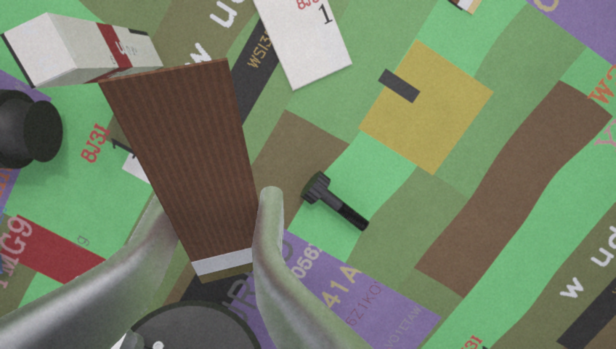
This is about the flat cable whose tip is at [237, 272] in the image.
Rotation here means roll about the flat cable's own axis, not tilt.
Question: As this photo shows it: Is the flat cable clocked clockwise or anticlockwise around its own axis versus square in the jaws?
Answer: anticlockwise
